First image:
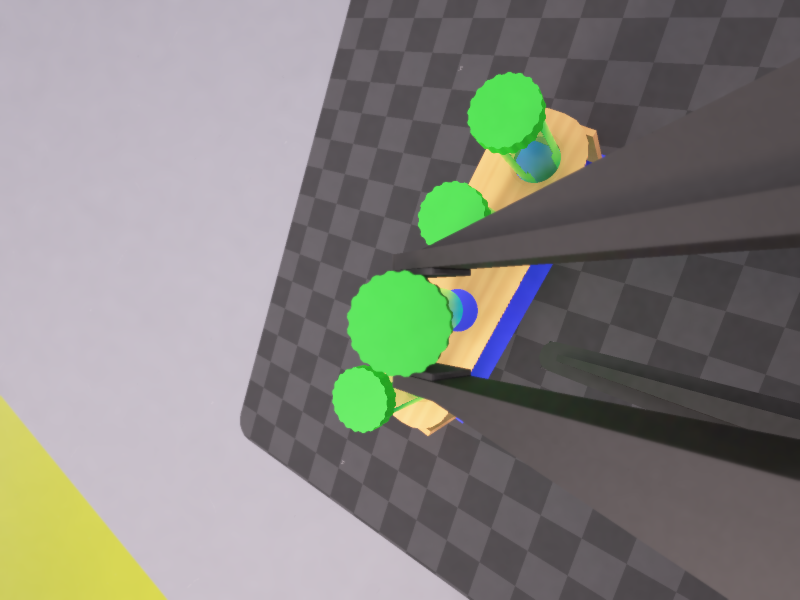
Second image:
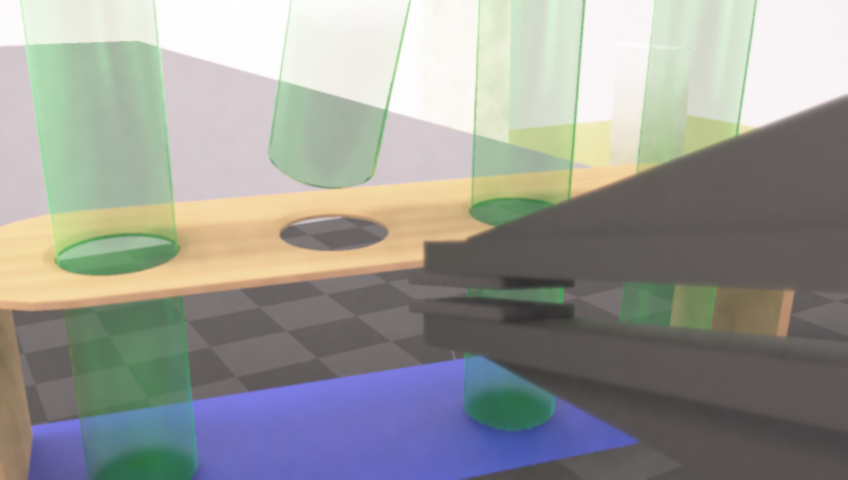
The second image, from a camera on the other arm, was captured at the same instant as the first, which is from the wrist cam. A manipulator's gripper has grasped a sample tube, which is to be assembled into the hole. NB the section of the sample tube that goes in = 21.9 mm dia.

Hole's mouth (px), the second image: (334, 227)
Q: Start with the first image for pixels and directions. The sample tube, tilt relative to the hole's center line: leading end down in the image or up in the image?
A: Up
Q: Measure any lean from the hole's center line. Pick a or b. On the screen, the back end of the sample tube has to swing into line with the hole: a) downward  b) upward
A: b
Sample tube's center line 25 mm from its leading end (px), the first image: (435, 311)
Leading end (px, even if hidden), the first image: (441, 310)
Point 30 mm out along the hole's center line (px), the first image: (434, 311)
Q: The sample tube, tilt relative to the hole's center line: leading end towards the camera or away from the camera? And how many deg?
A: 16 deg away
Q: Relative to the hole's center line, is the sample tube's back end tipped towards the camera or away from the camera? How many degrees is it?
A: 16 deg towards
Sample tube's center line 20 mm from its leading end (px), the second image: (338, 72)
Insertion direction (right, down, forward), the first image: [0.46, 0.01, 0.89]
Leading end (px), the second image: (321, 163)
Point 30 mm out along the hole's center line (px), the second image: (330, 81)
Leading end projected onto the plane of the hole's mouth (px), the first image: (450, 309)
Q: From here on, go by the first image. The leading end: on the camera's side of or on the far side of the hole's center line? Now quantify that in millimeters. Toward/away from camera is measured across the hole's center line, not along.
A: 3.6 mm to the far side
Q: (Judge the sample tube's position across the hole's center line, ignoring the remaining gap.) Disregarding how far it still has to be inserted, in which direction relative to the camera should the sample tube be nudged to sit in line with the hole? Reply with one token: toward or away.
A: toward
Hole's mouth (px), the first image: (456, 310)
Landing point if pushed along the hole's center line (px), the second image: (323, 223)
